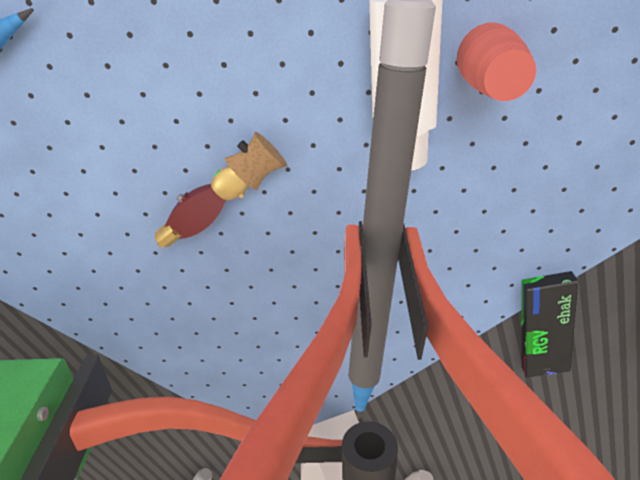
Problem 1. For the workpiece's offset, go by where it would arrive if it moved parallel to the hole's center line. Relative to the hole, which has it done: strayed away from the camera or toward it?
away
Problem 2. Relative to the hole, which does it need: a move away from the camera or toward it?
toward
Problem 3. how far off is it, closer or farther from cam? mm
farther, 2.2 mm
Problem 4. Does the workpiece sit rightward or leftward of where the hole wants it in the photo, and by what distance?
Leftward, 3.7 mm
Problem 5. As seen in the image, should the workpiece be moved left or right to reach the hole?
Right
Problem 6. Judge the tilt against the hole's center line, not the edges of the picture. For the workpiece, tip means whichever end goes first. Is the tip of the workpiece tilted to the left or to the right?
The tip is tilted to the left.
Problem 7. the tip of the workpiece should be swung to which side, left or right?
right
